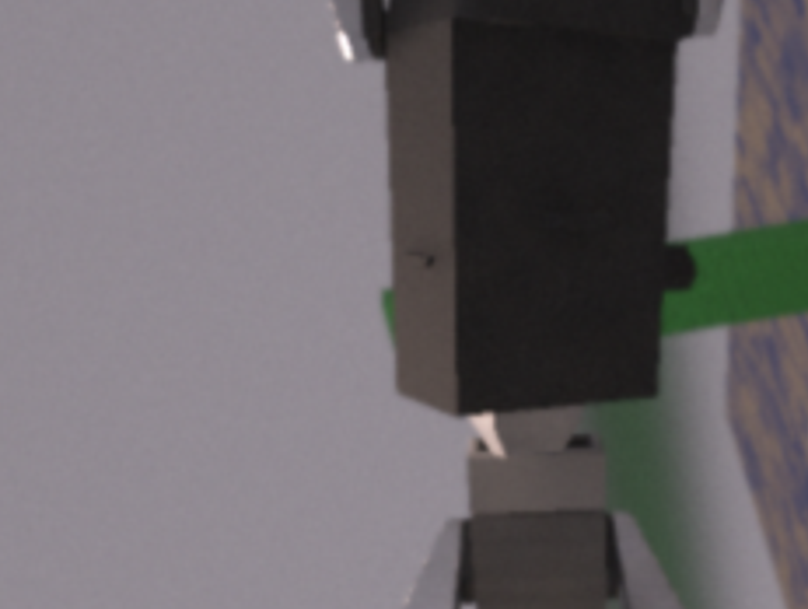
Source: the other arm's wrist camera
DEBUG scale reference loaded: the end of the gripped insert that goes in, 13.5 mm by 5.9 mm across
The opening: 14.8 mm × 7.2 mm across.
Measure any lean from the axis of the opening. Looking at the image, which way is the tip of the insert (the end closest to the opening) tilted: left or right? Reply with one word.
left
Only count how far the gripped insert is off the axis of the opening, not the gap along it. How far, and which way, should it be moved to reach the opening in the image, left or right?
1.1 mm right
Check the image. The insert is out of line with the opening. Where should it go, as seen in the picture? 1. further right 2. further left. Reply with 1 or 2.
1
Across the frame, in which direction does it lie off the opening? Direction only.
left
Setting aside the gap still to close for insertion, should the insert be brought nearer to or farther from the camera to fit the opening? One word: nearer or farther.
farther
